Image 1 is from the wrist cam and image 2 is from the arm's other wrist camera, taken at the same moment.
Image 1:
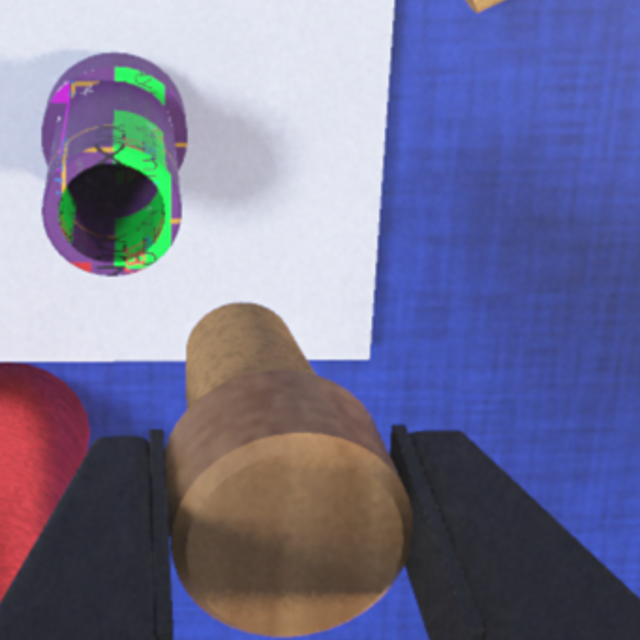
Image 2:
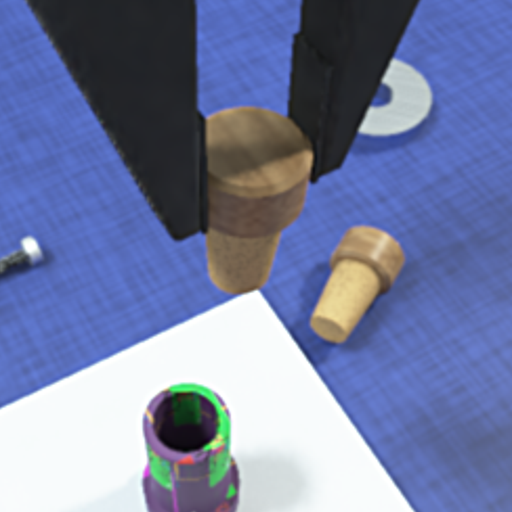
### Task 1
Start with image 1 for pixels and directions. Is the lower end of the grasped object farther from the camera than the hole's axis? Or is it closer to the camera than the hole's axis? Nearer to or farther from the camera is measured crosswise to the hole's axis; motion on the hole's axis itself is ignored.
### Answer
Closer
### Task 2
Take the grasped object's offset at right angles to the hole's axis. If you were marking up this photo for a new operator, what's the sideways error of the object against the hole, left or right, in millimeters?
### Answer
Right, 13 mm
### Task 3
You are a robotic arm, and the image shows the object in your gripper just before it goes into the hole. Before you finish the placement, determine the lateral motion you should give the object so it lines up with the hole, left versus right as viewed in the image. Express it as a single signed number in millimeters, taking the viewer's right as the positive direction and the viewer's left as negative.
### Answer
-13 mm
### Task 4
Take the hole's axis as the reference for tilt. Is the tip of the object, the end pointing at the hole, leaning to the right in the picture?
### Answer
No
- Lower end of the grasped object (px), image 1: [239, 350]
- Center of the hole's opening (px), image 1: [111, 213]
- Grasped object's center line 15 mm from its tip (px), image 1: [263, 437]
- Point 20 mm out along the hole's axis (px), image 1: [109, 281]
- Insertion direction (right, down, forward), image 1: [0.01, -0.36, 0.93]
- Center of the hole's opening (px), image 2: [186, 421]
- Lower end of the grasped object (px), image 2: [238, 270]
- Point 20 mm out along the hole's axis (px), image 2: [182, 371]
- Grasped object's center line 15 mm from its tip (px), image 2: [244, 211]
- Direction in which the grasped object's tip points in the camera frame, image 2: [-0.03, 0.60, 0.80]
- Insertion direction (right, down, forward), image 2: [0.01, 0.58, 0.81]
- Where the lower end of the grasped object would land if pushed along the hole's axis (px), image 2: [236, 384]
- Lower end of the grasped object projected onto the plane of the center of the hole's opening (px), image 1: [212, 196]
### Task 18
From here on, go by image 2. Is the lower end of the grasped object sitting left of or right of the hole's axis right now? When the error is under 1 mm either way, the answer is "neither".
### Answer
Right
